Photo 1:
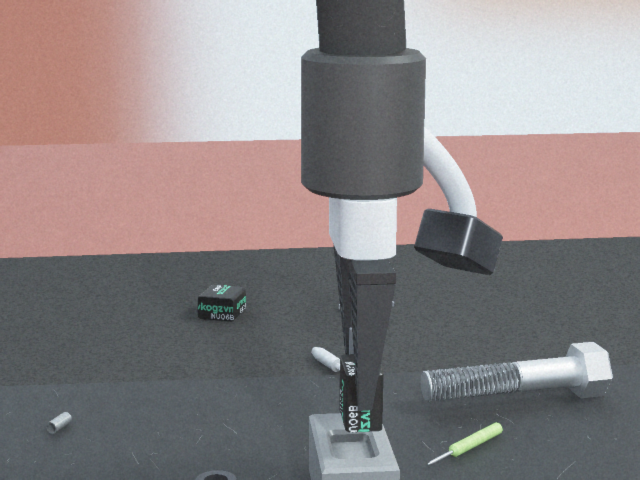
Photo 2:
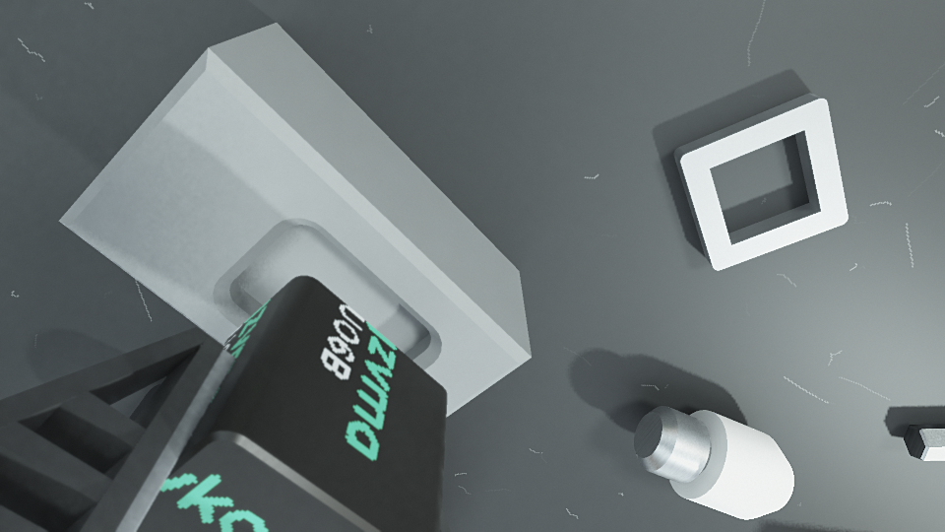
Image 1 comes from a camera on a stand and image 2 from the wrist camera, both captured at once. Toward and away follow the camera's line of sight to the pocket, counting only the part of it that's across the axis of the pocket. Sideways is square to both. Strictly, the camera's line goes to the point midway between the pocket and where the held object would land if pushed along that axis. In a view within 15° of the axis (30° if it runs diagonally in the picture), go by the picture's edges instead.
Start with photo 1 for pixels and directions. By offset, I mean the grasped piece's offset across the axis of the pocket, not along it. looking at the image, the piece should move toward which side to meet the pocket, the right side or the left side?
the left side
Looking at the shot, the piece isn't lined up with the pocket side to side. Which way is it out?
Right
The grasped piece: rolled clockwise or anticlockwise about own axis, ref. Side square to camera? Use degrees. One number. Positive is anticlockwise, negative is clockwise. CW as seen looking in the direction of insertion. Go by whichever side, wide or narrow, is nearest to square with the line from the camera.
+8
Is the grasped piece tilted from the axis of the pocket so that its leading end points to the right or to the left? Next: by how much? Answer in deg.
0 deg
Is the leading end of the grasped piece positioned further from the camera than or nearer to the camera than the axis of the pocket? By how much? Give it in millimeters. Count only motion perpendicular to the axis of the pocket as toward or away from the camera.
1.9 mm nearer
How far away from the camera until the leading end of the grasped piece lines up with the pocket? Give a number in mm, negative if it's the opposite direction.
+1.9
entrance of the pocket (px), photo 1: [352, 443]
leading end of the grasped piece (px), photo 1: [360, 420]
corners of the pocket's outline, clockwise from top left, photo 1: [329, 431], [367, 429], [376, 455], [335, 457]
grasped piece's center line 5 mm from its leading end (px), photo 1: [360, 411]
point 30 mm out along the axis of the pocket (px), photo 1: [352, 389]
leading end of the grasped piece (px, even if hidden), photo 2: [340, 369]
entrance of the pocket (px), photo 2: [330, 322]
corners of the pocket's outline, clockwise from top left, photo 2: [216, 298], [298, 221], [439, 346], [356, 408]
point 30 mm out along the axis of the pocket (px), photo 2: [280, 453]
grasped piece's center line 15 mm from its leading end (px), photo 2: [317, 442]
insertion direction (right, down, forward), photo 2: [0.00, -0.46, 0.89]
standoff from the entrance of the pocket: 13.9 mm
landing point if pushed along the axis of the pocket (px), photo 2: [356, 319]
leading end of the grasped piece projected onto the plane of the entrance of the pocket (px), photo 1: [360, 445]
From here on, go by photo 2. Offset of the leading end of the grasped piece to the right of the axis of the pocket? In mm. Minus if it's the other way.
+3.9
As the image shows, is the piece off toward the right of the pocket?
Yes
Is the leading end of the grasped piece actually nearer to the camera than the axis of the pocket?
yes
